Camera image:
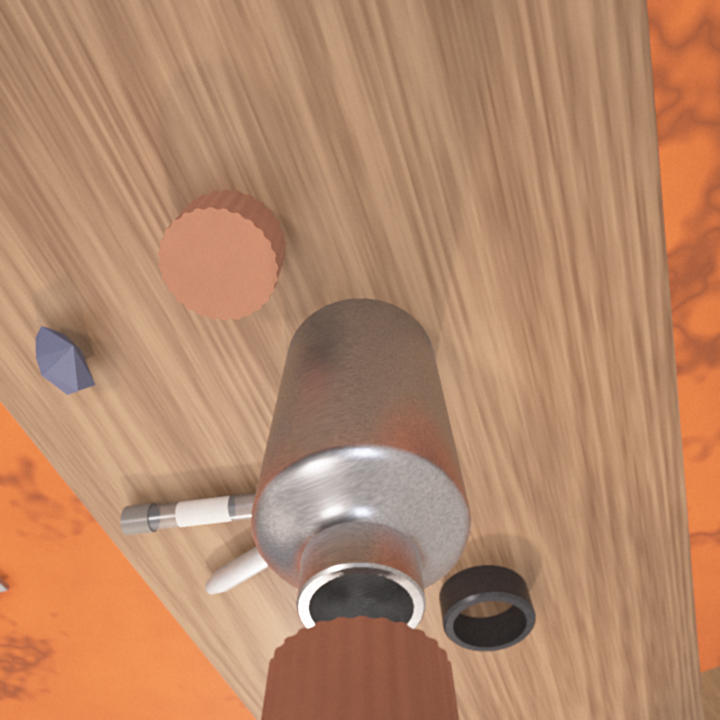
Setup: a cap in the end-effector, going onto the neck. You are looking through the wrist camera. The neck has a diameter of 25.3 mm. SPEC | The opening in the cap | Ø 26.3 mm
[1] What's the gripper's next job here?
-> It's lined up and straight, so slide it straight on.
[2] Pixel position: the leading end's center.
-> (360, 674)
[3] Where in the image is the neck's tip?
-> (361, 609)
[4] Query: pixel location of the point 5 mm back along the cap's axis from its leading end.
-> (360, 703)
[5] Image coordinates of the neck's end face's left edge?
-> (298, 609)
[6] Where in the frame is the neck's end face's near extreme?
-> (361, 566)
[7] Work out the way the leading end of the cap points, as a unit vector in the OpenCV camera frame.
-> [0.00, -0.50, 0.86]
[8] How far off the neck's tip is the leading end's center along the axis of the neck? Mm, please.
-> 12.7 mm
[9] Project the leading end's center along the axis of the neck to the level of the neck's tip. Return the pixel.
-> (360, 610)
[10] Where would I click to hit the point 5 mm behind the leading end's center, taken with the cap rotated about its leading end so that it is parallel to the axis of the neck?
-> (360, 703)
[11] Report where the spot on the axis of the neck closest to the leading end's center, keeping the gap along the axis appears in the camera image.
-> (361, 672)
